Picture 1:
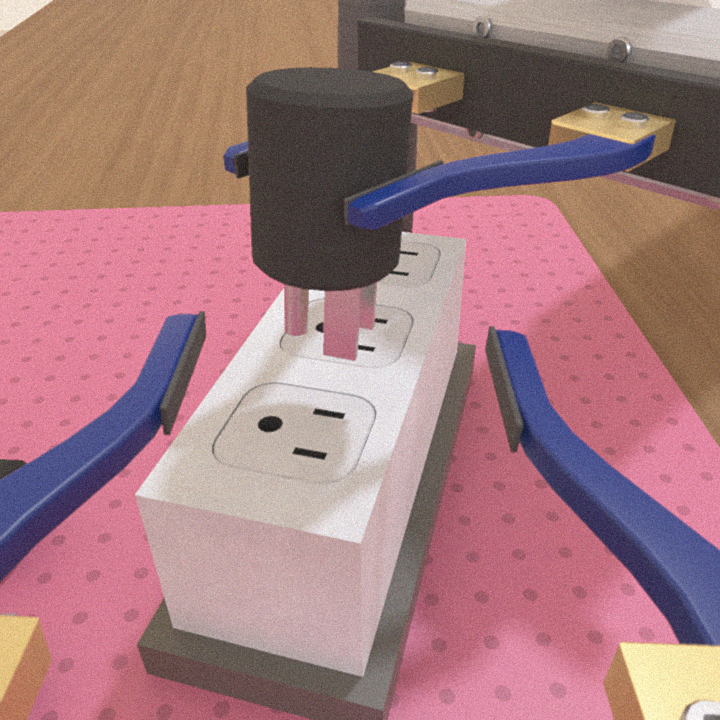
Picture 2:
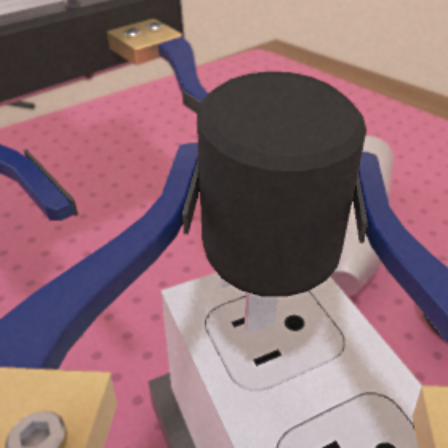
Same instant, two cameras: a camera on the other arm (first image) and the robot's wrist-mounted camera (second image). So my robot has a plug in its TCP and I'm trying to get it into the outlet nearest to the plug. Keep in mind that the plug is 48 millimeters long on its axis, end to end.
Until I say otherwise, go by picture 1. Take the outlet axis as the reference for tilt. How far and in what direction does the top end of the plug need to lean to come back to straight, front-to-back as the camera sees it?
5° toward the camera

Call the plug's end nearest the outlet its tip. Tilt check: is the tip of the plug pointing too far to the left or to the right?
left

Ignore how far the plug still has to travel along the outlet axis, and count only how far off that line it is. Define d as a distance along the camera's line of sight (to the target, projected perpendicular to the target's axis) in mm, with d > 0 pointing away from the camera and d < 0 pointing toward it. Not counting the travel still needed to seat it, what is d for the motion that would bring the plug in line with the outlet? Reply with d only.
-3

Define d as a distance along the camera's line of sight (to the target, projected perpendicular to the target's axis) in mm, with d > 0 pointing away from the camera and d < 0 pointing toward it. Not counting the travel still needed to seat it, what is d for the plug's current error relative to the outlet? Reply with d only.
3

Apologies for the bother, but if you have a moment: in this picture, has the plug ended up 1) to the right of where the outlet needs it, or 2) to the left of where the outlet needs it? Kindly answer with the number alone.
1

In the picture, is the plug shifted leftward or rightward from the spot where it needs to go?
It's shifted rightward.
